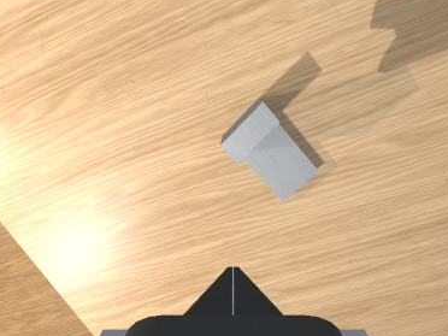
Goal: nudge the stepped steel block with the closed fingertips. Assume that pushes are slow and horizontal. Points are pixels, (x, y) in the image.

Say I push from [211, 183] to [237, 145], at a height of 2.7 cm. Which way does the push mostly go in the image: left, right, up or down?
up

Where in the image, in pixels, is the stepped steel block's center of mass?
[260, 143]

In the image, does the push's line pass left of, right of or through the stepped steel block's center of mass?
Left of it

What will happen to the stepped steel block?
It slides, and turns clockwise by about 20° (seen from above).
